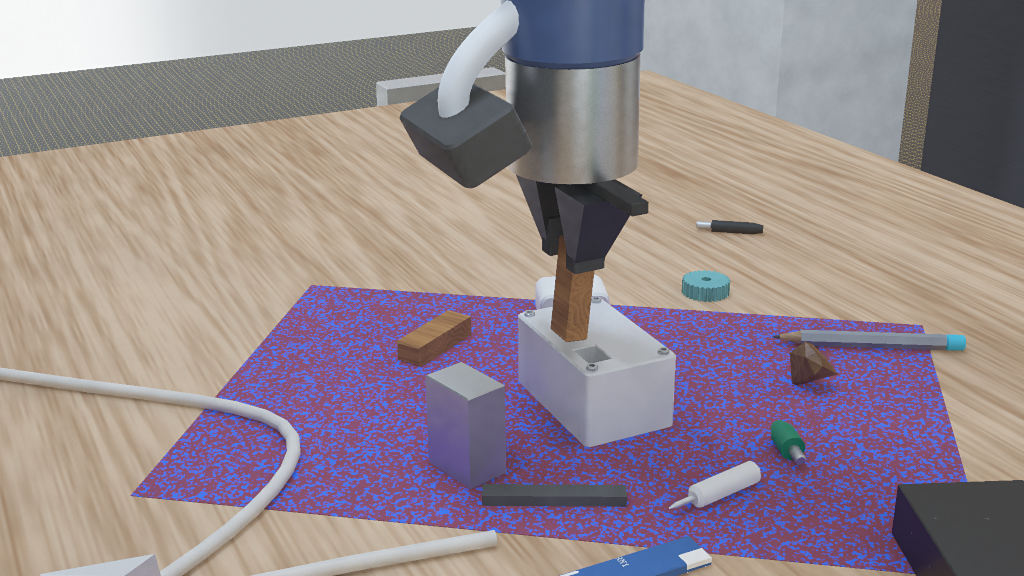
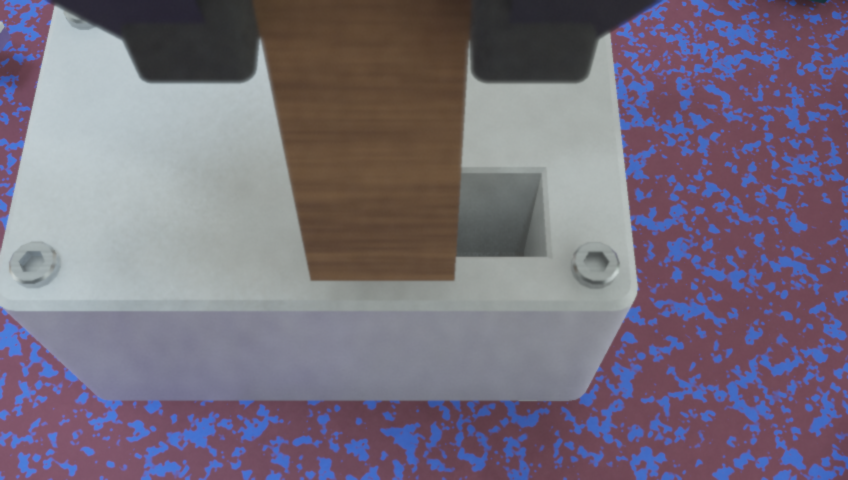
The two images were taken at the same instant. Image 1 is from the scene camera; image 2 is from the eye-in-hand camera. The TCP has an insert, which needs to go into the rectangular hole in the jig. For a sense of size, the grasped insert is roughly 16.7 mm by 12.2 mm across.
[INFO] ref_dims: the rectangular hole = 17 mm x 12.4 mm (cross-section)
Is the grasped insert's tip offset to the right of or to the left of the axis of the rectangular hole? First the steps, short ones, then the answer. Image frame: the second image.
Tip at (384, 240), rectangular hole at (479, 211)
Gap along the axis ≈ 6.6 mm
Pushed straight in, it lands at (385, 263)
Its miss has a component of 92.6 px to the left
Scale that way ≈ 7.79 px/mm
Offset = 92.6 / 7.79 = 11.9 mm
Final answer: Left
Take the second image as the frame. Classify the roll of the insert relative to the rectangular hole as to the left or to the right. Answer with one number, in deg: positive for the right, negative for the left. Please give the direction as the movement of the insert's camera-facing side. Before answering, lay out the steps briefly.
Across its tip, its midline runs from (321, 240) to (446, 240)
Matched to the rectangular hole, that would run from (321, 240) to (446, 240)
So it's rolled about 0°
Final answer: 0
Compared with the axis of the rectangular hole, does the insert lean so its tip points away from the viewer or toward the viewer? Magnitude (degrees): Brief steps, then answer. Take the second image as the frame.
If it were straight, the insert would be seen about 26° from end-on
It's seen about 32° from end-on
Its tail end leans 32 - 26 = 6° away from the viewer, so its tip points toward the viewer
Final answer: Toward, 6°
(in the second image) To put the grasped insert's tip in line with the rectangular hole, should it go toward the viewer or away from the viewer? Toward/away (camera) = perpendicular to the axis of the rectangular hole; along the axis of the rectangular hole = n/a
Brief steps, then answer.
The second image: tip at (384, 240), rectangular hole at (479, 211)
The first image: tip at (568, 335), rectangular hole at (592, 353)
Let g be the gap along the axis, d the offset away from the second image's camera, and s the offset to the right in the second image
s ≈ -11.9 mm
In the second image it looks -4.7 mm out along the axis: 0.47 g + 0.88 d + 0.09 s = -4.7
In the first image it looks 9.0 mm out along the axis: 0.9 g + 0.2 d - 0.39 s = 9.0
Solving: g = 6.5 mm, d = -7.6 mm
Final answer: Away
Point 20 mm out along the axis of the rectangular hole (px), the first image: (593, 317)
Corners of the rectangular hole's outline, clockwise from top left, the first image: (573, 349), (595, 344), (611, 358), (589, 363)
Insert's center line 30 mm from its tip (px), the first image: (574, 279)
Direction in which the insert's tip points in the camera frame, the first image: [-0.08, 0.93, 0.36]
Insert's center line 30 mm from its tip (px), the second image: (372, 71)
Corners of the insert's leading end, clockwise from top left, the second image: (324, 204), (445, 204), (446, 278), (319, 278)
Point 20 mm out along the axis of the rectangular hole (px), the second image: (489, 128)
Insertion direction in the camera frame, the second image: [0.00, 0.44, 0.90]
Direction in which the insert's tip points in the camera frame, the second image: [0.00, 0.52, 0.85]
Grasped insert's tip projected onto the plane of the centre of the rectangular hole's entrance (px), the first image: (568, 347)
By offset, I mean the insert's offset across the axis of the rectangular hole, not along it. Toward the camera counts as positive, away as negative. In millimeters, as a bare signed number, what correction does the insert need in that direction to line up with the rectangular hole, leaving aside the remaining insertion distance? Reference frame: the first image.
7.2
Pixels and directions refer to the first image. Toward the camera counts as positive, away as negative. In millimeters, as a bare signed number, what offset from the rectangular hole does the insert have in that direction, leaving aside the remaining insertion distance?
-7.2
